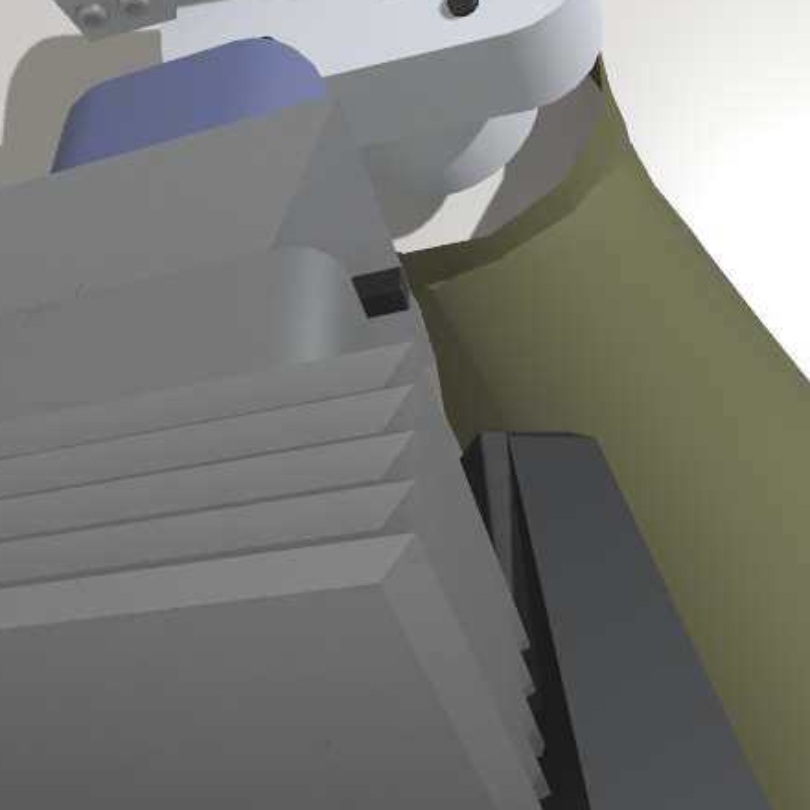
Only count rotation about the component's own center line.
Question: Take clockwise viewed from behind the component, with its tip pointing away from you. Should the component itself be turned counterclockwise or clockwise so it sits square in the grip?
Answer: clockwise
